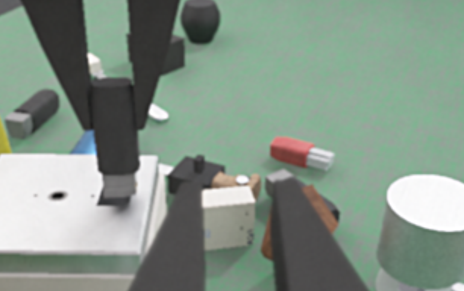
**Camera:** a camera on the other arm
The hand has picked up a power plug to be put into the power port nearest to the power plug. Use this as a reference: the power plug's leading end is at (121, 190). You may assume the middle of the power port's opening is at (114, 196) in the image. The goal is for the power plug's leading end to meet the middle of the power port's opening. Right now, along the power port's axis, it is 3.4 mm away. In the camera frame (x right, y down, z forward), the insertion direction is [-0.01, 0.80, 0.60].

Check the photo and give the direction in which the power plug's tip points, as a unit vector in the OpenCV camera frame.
[0.00, 0.88, 0.47]
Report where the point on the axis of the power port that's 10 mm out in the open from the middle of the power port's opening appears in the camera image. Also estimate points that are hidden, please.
(112, 178)
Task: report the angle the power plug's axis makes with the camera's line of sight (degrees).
65
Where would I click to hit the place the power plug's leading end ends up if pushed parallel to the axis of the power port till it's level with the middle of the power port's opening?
(122, 196)
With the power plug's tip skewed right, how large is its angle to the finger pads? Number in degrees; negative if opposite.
0
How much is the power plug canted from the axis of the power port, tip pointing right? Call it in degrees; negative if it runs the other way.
-2
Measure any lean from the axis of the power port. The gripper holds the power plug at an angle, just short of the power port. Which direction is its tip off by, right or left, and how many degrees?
Left, 2 degrees
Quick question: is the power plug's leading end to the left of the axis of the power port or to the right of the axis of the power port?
right
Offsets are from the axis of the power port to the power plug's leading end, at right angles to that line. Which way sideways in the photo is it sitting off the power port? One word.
right
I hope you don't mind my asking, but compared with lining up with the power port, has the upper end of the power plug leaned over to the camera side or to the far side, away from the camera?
Far side
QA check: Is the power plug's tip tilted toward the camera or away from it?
The tip is tilted 9° toward the camera.
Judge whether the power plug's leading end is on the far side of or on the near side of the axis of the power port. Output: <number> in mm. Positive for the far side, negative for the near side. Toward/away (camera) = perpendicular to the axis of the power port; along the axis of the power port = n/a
-0.8
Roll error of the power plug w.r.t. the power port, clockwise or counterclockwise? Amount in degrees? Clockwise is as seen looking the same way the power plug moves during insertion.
5° counterclockwise
